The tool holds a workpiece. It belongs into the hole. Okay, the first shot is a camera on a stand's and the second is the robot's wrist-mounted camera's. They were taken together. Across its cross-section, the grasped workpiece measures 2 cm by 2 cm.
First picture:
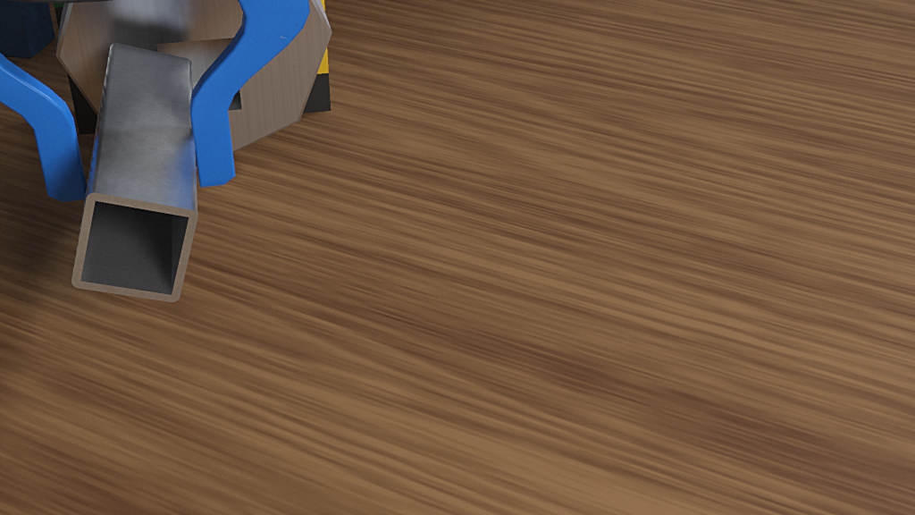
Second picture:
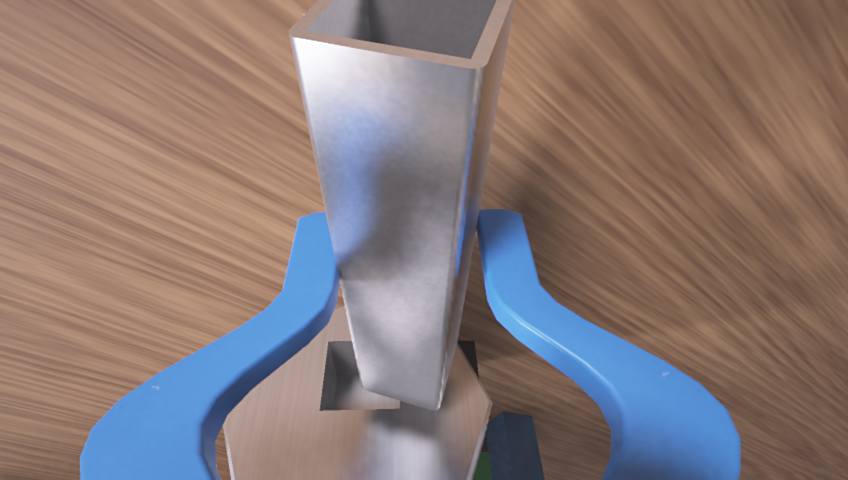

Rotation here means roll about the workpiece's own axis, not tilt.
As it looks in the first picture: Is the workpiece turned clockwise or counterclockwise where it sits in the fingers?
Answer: clockwise
